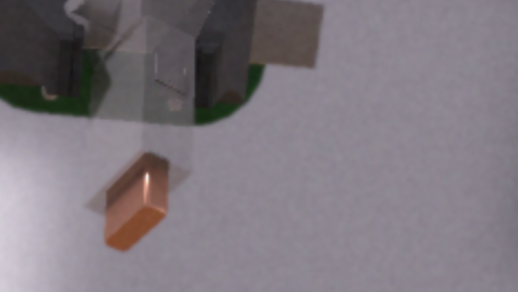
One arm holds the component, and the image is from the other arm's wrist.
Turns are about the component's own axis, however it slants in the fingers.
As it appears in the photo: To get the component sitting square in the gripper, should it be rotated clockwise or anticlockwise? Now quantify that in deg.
Anticlockwise, 27.2°
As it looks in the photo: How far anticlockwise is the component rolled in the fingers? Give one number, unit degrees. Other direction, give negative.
-27.2
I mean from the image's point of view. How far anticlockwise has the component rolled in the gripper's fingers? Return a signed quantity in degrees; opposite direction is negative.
-27.2
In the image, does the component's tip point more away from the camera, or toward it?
Toward
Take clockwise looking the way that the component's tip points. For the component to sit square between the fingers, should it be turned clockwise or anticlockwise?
Clockwise
